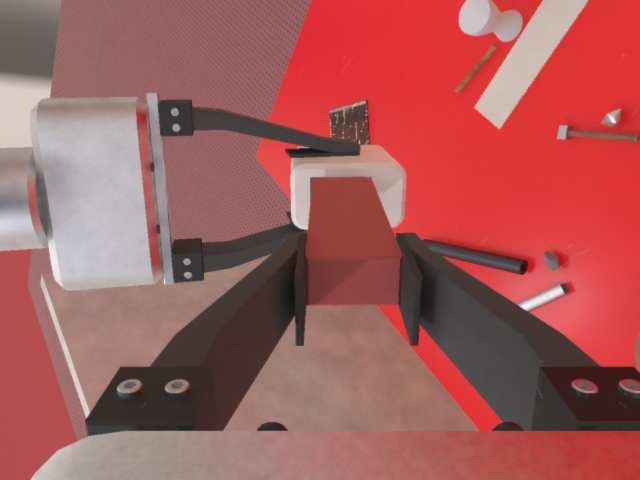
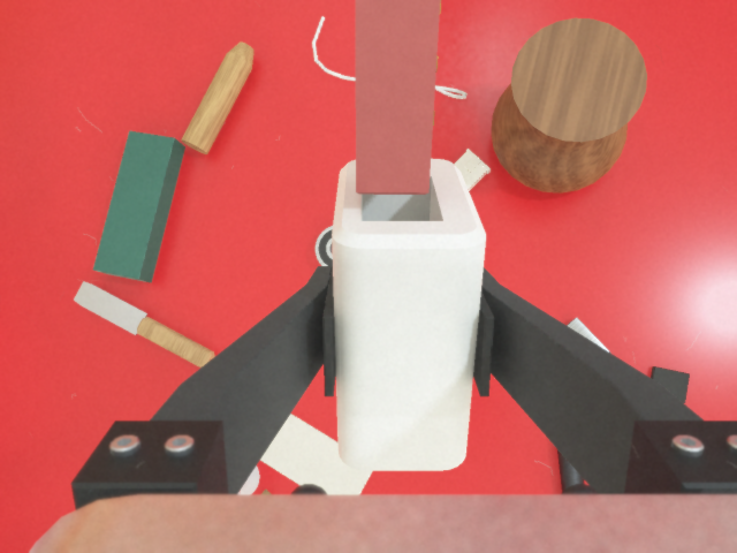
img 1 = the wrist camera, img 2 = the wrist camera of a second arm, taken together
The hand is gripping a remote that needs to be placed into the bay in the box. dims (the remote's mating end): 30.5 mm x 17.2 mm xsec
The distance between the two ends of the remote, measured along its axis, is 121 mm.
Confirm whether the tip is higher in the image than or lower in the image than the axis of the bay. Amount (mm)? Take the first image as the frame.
higher, 2.4 mm

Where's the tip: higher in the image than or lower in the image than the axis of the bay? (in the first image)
higher

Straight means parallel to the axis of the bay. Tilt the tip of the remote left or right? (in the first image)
Left

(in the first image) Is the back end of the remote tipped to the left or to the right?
left

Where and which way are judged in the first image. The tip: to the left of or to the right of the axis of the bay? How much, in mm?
left, 0.1 mm

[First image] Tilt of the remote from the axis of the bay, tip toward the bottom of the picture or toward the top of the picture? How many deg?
0°
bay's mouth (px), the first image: [340, 195]
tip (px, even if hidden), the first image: [341, 193]
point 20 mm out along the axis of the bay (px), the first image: [343, 204]
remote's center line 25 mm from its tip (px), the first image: [343, 205]
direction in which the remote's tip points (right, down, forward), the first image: [0.01, -0.31, 0.95]
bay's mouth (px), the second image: [399, 196]
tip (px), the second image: [390, 172]
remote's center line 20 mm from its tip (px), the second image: [392, 93]
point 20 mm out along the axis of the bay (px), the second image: [401, 119]
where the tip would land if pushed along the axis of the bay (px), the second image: [389, 196]
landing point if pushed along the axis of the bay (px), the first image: [340, 190]
